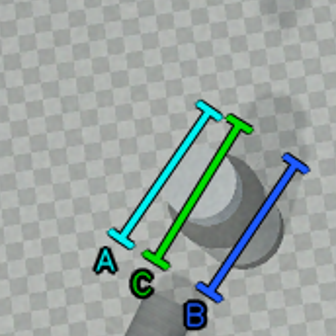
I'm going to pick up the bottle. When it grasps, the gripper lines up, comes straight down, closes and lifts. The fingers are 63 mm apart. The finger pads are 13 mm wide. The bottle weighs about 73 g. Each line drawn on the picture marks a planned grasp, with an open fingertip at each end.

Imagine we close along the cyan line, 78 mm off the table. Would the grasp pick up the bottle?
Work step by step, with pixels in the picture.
Open fingertips: [121, 238] and [209, 110]
Way in: clear.
The fingers overlap it by 20 mm from their tips.
They meet a corner or a slope.
That's too steep for friction to hold.
Answer: No
